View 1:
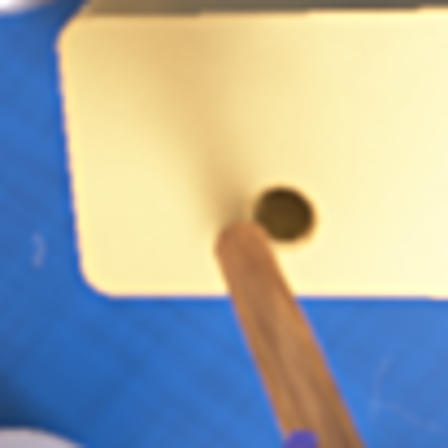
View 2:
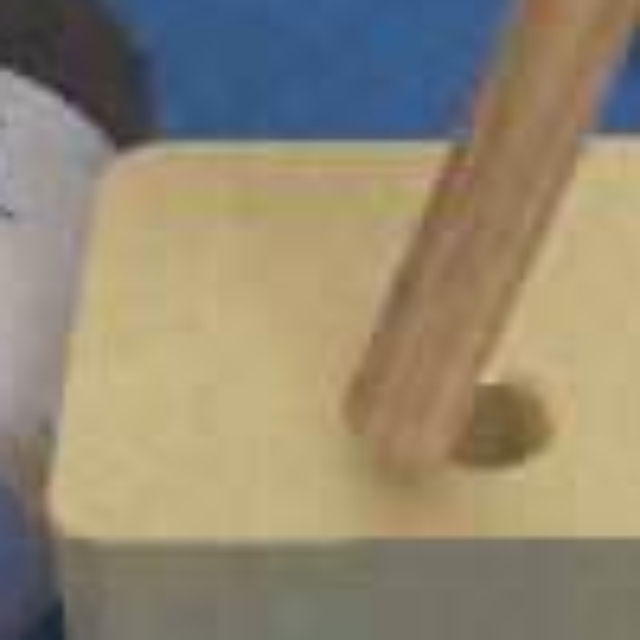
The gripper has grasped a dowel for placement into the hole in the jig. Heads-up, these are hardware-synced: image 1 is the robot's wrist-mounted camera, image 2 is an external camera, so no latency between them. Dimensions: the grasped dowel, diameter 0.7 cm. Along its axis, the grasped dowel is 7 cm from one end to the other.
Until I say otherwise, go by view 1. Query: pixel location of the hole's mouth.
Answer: [281, 218]
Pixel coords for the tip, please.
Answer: [239, 243]
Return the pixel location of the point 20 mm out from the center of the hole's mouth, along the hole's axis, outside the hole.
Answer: [256, 294]
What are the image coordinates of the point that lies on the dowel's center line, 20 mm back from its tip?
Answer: [273, 322]
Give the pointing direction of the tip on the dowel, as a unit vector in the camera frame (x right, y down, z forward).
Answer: [-0.23, -0.29, 0.93]
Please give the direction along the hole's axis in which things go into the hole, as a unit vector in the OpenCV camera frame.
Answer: [0.13, -0.28, 0.95]
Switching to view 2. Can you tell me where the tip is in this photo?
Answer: [394, 431]
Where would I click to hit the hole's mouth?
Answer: [485, 417]
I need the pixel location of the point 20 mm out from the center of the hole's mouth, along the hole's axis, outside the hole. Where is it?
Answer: [466, 164]
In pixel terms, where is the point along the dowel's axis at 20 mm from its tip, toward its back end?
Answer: [494, 199]
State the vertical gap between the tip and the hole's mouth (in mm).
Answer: 1.4 mm
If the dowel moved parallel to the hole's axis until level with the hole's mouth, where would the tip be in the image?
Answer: [396, 449]
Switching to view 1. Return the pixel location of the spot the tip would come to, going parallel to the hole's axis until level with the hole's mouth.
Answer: [241, 238]
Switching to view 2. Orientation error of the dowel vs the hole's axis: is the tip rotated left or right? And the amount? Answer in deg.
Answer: left, 20 degrees
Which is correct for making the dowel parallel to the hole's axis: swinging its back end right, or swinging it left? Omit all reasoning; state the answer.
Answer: left
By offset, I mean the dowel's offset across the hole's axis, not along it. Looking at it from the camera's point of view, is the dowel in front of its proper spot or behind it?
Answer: front
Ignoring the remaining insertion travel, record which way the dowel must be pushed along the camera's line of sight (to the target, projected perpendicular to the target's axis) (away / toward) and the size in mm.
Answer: Away, 2.1 mm
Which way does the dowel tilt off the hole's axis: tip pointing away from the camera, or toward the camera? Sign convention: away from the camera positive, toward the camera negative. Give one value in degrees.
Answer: 5
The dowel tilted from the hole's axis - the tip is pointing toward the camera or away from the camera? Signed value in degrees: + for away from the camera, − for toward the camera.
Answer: 5
